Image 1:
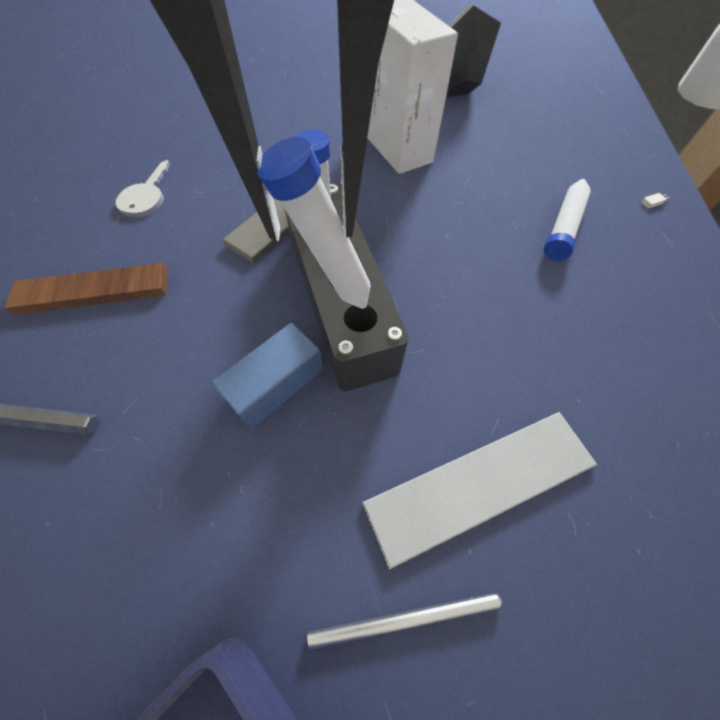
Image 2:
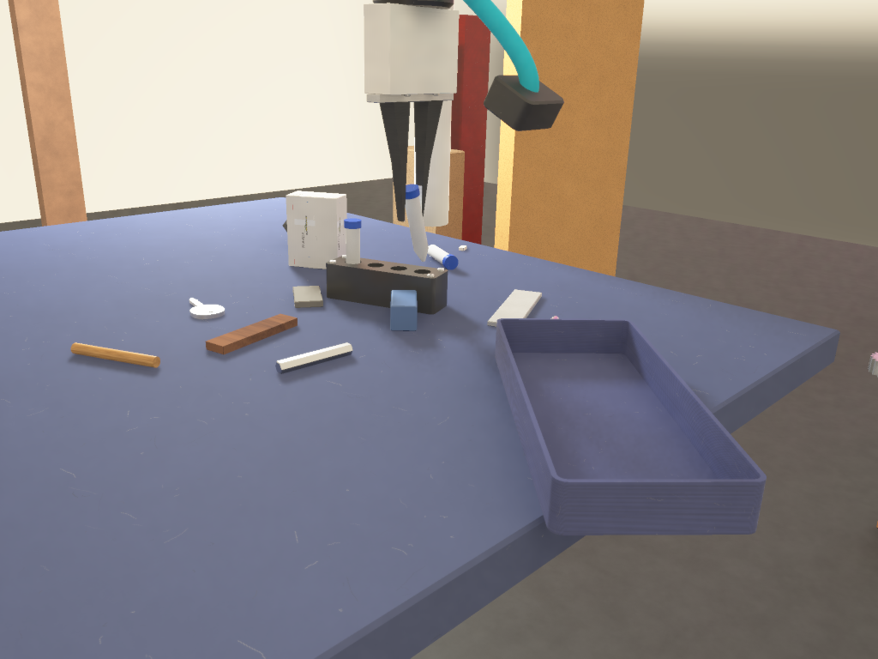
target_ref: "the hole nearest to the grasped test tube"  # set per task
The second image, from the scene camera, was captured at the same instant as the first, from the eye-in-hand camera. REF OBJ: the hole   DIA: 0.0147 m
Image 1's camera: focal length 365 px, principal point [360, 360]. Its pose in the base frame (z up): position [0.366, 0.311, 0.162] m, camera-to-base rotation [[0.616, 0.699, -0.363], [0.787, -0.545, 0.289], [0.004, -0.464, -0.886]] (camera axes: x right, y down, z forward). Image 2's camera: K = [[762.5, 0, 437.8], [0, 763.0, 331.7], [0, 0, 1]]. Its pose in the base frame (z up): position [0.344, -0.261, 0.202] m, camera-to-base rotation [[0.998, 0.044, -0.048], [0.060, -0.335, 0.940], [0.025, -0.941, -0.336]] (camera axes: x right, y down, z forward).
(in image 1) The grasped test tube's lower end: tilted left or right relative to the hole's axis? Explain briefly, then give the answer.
Lower end at [363, 305]
50 mm back along its center line: [311, 210]
If it were straight, that would be at [365, 200]
The difference has a component of 53.7 px left
At about 3.48 px/mm, that's 53.7 / 3.48 = 15.4 mm
Its upper end leans asin(15.4 / 50) = 18° that way, so its lower end points right
=> right
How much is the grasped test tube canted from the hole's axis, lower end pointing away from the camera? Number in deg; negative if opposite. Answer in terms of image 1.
2
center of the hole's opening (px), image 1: [360, 317]
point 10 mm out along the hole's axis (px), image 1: [360, 303]
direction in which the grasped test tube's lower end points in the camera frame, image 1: [0.31, 0.42, 0.86]
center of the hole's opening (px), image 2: [422, 271]
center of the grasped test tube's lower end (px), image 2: [423, 260]
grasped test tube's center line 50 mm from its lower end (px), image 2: [413, 207]
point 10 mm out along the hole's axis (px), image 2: [422, 260]
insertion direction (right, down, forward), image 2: [-0.02, 0.94, 0.34]
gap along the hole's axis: 9.3 mm
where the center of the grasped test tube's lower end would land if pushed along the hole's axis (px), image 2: [423, 271]
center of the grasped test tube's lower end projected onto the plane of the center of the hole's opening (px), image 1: [363, 318]
